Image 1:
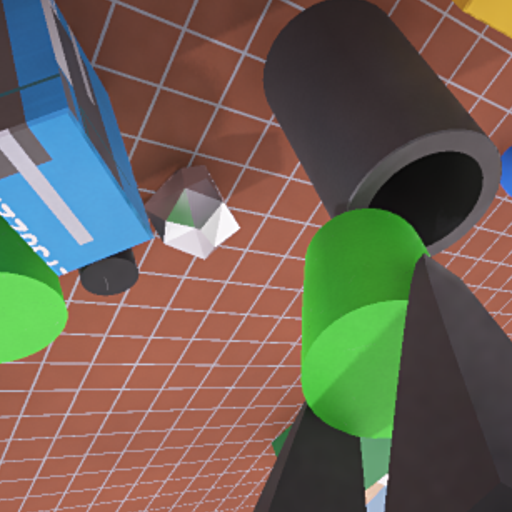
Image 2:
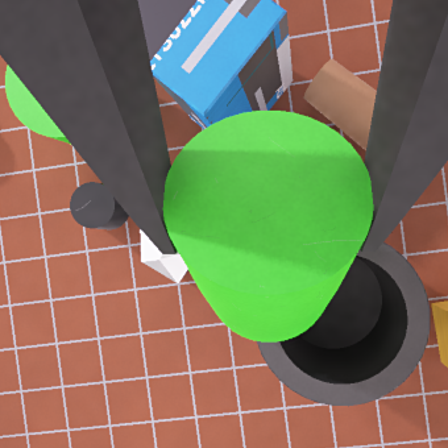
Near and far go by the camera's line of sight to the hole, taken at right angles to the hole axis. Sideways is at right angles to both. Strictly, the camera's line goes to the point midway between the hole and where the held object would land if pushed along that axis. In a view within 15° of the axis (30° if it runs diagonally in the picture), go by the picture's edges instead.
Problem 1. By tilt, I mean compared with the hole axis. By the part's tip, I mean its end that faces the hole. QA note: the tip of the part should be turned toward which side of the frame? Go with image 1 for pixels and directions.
Left

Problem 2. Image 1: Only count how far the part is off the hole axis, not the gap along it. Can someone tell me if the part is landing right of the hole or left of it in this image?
It's landing left of it.

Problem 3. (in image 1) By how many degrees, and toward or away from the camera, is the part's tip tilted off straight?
24 degrees, away from the camera.

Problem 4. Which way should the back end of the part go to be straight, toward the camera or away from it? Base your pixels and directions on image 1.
Away from the camera, by 24°.

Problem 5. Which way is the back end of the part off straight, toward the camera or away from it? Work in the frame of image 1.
Toward the camera, by 24°.
